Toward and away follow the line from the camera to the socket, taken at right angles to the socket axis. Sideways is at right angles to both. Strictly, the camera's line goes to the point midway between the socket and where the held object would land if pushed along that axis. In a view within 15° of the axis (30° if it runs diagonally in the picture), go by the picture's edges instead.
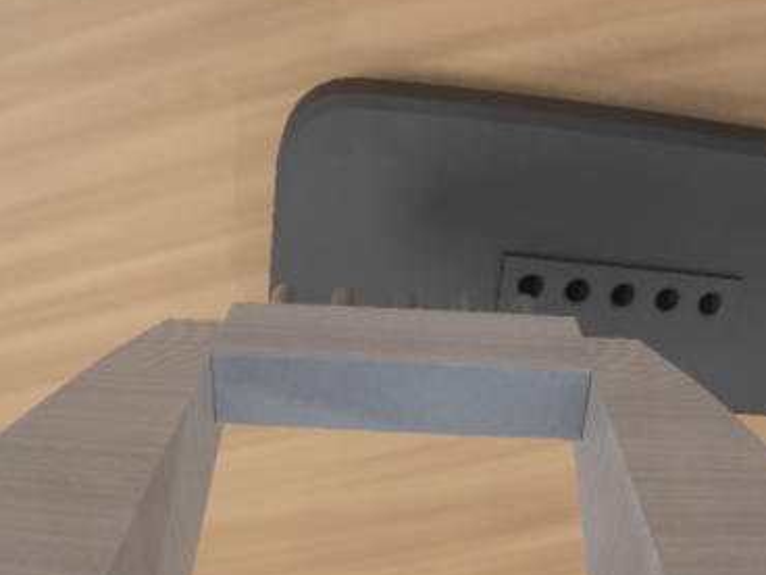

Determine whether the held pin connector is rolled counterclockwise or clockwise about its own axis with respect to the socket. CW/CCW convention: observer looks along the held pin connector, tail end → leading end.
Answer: counterclockwise

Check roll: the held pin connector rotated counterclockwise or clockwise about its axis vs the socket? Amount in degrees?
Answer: counterclockwise, 3.9°

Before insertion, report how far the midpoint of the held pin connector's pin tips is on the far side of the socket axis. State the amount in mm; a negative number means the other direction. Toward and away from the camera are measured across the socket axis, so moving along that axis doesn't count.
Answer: -25

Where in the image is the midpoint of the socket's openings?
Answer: (624, 296)

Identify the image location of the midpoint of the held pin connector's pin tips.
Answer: (404, 299)

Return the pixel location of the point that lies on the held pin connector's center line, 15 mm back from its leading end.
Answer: (402, 349)

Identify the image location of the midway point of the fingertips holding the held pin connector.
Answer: (401, 359)

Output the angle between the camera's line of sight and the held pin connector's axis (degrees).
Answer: 23.2°

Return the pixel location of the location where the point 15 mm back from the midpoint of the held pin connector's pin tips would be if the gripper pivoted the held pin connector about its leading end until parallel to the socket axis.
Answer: (409, 351)

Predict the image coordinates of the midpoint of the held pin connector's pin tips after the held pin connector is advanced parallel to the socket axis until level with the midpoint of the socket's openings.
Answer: (398, 231)

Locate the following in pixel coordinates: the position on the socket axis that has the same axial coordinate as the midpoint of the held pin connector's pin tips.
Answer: (666, 371)

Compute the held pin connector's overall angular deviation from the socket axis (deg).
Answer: 3.3°
